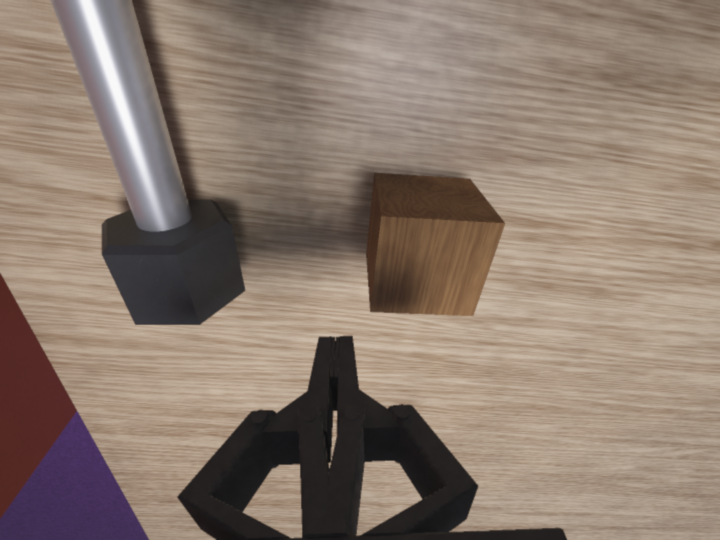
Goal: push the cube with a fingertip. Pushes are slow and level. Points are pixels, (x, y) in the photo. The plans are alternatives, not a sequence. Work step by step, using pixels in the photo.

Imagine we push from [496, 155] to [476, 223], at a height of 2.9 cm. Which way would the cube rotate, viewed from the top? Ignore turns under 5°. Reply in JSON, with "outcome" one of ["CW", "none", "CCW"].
Center of mass: [422, 242]
Looking along the push, its line passes 2.4 cm left of the center of mass.
Pushing on the left turns it clockwise.
Answer: {"outcome": "CW"}

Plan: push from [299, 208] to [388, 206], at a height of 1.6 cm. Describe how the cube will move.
Center of mass: [422, 242]
Looking along the push, its line passes 1.6 cm left of the center of mass.
Pushing on the left turns it clockwise.
Answer: It slides, and turns clockwise by about 20° (seen from above).
